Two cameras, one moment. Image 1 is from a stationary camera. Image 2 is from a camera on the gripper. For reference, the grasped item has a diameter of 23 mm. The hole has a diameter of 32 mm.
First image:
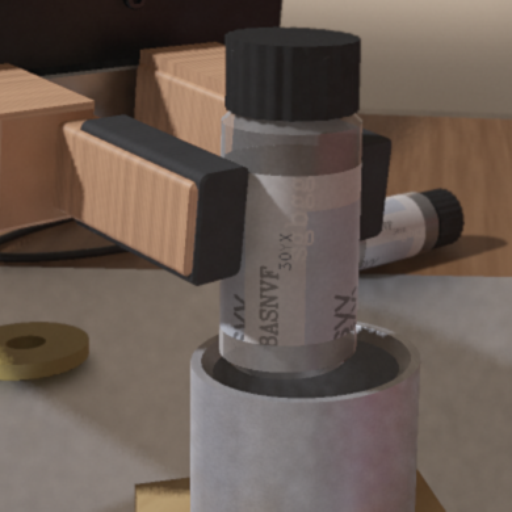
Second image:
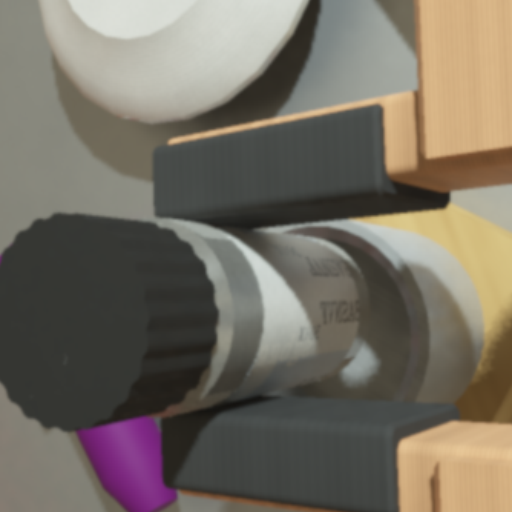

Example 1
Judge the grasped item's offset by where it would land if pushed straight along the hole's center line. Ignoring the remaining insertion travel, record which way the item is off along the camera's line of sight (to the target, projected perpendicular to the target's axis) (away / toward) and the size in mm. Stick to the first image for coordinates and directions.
Toward, 3 mm

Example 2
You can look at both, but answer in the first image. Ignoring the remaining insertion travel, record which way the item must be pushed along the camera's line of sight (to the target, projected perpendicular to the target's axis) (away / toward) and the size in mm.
Away, 3 mm
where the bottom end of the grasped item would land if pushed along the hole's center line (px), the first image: (288, 363)
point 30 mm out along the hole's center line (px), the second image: (211, 348)
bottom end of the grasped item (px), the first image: (288, 357)
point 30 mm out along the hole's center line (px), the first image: (310, 190)
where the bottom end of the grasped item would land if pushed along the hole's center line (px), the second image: (311, 309)
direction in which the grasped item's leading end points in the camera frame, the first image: [-0.06, 0.98, 0.20]
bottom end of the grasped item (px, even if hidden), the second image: (308, 309)
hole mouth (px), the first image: (307, 356)
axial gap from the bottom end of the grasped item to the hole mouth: 1 mm
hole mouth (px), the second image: (313, 336)
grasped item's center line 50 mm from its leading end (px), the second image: (100, 319)

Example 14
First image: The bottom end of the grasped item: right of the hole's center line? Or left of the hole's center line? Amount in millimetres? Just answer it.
left, 3 mm

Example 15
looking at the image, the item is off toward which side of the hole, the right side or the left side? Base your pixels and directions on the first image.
the left side
